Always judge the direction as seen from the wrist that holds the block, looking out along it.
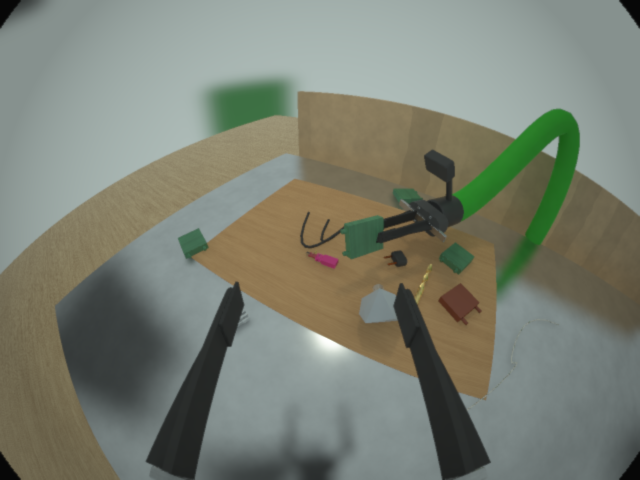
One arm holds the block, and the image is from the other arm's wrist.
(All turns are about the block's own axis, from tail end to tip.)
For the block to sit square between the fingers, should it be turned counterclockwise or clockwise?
Counterclockwise
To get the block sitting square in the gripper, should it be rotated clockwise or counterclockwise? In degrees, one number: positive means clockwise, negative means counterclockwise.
-20
